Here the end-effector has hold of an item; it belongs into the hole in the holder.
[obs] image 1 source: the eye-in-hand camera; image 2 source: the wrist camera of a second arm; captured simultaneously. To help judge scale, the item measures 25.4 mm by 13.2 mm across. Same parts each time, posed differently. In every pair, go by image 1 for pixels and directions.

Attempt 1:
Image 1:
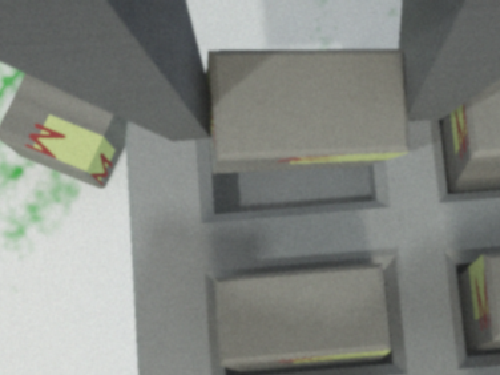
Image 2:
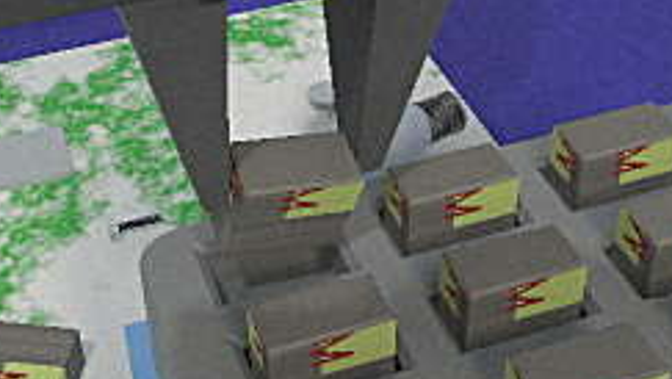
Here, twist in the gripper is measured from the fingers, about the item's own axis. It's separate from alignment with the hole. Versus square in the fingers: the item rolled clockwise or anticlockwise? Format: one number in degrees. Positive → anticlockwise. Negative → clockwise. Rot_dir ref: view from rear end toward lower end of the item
-2

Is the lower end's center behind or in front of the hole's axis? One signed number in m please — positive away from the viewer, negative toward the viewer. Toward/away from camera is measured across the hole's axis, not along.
0.0028

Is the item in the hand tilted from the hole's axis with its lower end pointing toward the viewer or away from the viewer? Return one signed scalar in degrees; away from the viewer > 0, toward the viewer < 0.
17
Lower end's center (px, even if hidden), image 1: (287, 128)
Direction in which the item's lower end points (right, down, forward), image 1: [-0.21, -0.15, 0.97]

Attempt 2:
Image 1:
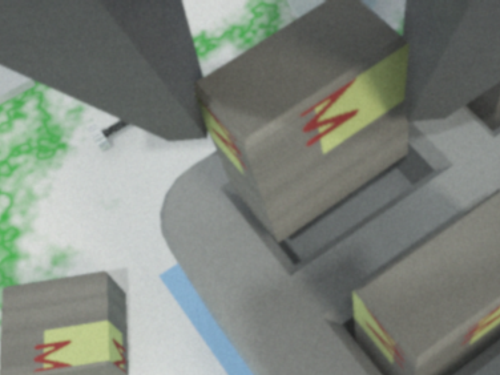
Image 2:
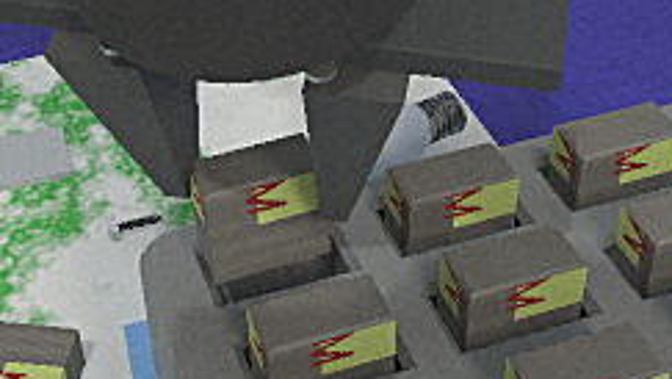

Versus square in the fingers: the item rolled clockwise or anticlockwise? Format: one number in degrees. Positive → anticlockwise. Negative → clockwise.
32

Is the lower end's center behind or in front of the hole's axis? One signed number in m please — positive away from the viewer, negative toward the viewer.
0.0005

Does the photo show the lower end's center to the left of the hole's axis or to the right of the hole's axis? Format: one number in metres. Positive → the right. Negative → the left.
-0.0026

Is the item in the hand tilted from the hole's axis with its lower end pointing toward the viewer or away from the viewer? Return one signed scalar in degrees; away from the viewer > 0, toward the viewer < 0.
-2
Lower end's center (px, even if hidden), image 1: (320, 173)
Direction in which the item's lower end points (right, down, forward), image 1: [0.09, 0.38, 0.92]

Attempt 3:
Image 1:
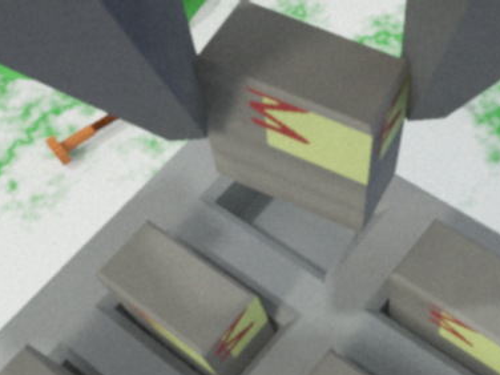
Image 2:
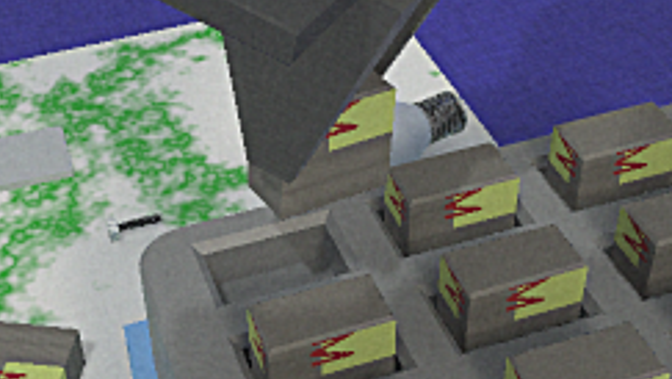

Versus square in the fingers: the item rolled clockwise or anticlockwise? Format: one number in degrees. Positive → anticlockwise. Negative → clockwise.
-31

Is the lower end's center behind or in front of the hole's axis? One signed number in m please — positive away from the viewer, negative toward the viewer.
-0.0086

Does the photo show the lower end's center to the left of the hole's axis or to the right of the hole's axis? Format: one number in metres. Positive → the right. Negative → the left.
0.0037
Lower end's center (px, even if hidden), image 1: (307, 175)
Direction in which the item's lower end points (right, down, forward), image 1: [-0.02, 0.40, 0.92]
